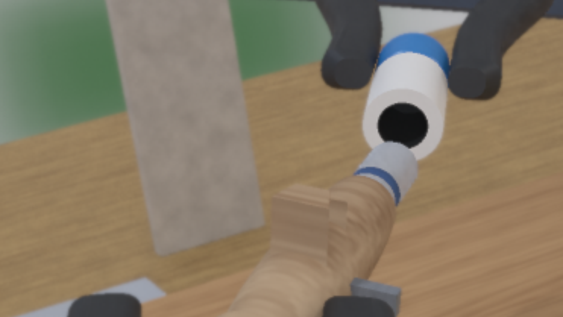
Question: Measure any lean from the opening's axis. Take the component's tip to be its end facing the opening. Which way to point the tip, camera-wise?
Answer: Away from the camera.

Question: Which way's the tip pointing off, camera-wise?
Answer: Toward the camera.

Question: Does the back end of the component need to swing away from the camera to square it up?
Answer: No

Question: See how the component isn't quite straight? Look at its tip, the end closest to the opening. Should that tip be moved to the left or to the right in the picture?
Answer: Left

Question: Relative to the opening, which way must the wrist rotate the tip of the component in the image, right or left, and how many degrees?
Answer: Left, 13 degrees

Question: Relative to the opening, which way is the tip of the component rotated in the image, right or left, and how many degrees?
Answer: Right, 13 degrees

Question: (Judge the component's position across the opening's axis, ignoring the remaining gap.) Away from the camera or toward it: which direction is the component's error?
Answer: Toward the camera.

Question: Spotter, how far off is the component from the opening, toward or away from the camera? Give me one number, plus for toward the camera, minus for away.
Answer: +1.6 mm

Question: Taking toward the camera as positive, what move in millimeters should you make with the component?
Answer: -1.6 mm
